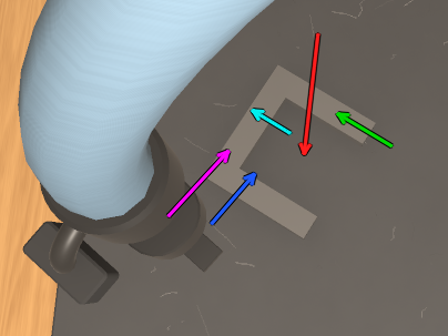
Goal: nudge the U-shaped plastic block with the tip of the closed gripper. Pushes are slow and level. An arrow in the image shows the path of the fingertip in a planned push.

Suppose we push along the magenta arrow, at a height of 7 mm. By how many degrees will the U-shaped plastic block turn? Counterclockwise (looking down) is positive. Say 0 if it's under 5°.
-10
